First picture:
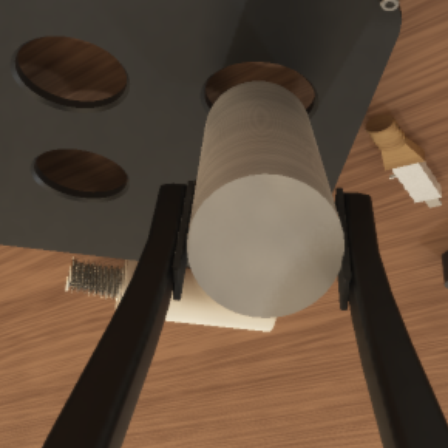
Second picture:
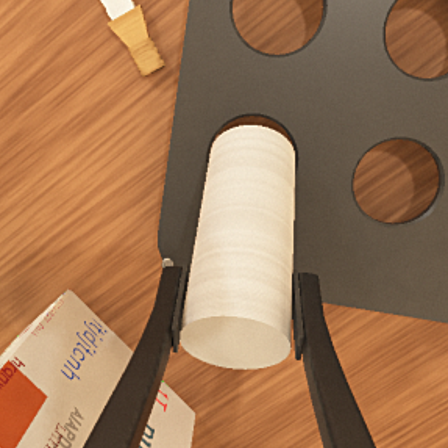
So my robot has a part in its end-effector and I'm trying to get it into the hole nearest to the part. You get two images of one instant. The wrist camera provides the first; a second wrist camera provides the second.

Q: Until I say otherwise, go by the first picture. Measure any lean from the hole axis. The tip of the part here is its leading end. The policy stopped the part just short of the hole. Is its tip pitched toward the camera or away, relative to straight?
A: Its tip is pitched away from the camera.
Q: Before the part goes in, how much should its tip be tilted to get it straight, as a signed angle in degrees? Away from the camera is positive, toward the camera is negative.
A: -37°
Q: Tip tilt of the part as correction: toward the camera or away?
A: As correction, the tip should be tilted 37° toward the camera.
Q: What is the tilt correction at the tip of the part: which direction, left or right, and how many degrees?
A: Right, 2°
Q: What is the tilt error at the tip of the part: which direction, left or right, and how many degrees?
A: Left, 2°
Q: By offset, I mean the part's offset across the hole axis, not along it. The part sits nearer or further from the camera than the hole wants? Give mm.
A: Further, 2.1 mm.
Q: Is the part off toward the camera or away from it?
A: away
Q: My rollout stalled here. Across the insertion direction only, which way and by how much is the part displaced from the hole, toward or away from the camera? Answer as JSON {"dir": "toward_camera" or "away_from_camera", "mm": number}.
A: {"dir": "away_from_camera", "mm": 2.1}
